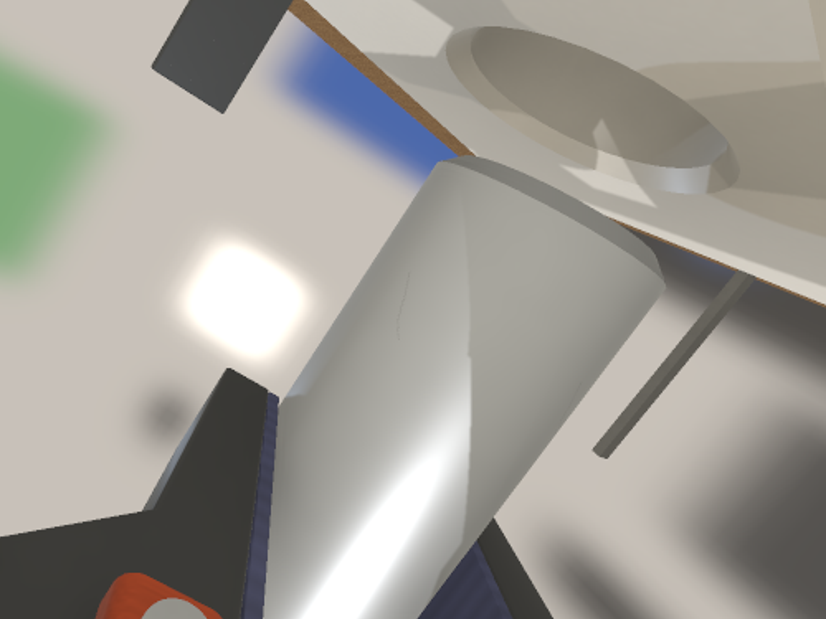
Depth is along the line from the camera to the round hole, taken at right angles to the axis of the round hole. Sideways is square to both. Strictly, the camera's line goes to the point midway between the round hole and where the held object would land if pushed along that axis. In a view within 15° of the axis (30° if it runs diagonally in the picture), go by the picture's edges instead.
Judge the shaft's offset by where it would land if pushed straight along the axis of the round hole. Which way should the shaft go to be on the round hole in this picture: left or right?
left
